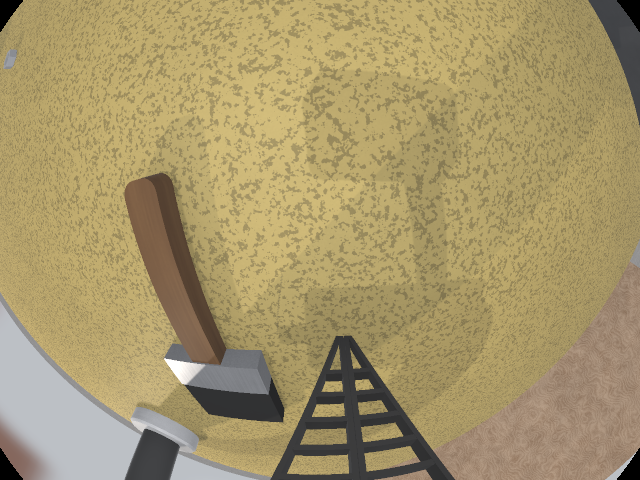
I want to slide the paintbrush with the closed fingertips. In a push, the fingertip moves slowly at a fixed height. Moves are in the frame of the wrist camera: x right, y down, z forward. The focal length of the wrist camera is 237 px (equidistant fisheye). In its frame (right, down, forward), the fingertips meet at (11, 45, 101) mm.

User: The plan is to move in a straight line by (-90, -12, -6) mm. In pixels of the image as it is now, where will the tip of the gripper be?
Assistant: (159, 306)

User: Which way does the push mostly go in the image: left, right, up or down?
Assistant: left

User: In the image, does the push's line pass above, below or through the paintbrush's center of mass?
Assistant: Above it

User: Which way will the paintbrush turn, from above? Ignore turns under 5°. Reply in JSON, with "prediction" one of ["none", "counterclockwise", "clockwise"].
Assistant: {"prediction": "counterclockwise"}
